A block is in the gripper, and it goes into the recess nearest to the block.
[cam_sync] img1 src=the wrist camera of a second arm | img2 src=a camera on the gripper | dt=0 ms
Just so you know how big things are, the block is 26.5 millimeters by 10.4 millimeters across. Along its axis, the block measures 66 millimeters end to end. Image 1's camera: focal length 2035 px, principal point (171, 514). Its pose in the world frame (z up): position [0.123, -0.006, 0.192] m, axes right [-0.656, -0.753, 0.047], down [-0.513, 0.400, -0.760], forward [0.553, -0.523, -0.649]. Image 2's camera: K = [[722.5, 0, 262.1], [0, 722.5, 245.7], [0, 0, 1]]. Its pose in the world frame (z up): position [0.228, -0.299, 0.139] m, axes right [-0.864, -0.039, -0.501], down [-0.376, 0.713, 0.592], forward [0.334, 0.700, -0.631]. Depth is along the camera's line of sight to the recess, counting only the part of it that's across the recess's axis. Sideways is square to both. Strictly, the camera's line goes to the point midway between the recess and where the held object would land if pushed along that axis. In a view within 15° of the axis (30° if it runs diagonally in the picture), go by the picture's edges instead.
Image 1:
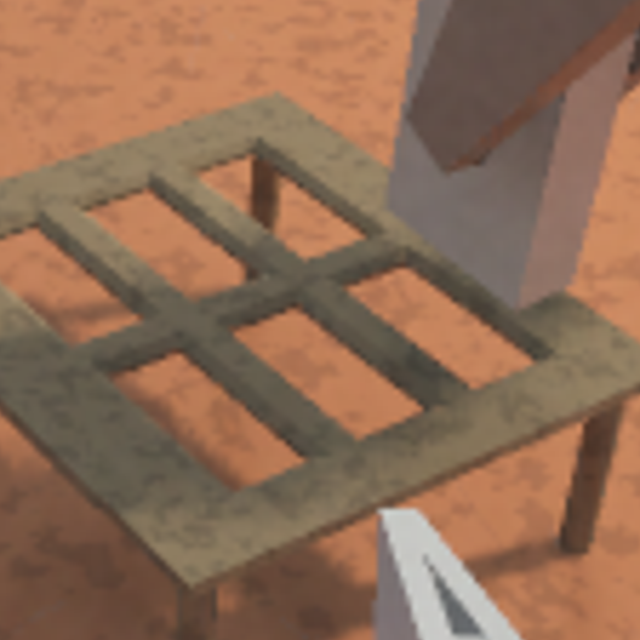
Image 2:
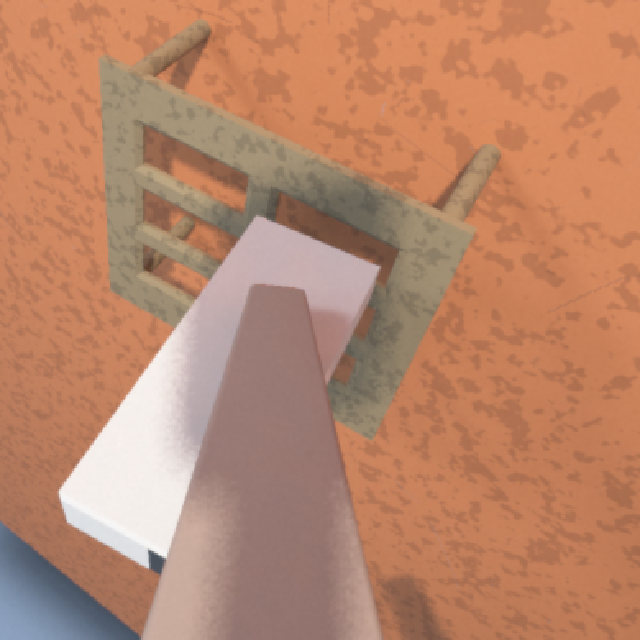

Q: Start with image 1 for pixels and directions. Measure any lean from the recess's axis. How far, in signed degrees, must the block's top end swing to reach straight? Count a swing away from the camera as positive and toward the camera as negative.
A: +4°
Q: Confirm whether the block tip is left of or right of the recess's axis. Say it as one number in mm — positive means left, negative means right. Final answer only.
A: -3.3
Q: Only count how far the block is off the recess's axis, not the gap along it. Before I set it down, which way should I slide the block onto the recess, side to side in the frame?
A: Left
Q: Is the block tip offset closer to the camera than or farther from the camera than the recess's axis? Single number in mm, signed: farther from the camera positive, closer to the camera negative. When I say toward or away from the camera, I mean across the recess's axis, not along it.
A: 3.2
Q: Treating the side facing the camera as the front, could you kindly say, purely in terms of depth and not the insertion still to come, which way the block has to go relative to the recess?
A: Toward the front
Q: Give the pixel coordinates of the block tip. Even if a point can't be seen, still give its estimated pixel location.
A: (475, 249)
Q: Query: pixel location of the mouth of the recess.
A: (440, 315)
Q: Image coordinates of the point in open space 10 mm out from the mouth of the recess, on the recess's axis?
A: (450, 254)
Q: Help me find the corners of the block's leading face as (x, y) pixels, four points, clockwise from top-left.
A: (390, 212), (439, 191), (564, 287), (514, 311)
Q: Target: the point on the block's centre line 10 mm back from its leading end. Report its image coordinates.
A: (488, 189)
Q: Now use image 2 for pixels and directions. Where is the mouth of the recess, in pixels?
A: (330, 243)
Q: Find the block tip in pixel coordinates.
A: (314, 255)
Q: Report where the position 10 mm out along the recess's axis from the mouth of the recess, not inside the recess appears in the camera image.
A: (308, 271)
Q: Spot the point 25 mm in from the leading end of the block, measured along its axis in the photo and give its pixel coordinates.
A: (259, 346)
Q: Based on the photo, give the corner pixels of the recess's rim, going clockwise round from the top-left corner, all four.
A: (277, 194), (397, 253), (382, 291), (269, 233)
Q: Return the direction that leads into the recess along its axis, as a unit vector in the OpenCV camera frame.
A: [0.50, -0.59, 0.63]
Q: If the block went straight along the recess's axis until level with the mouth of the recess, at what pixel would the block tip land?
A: (335, 228)
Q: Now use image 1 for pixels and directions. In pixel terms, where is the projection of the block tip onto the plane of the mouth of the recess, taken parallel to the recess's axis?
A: (466, 306)
